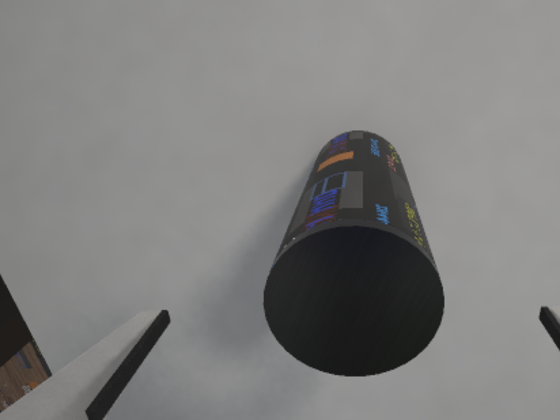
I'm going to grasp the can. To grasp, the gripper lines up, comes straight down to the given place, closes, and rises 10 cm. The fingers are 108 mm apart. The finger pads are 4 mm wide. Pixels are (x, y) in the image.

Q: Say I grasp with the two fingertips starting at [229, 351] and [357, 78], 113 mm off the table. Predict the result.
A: It slips out as the fingers close.
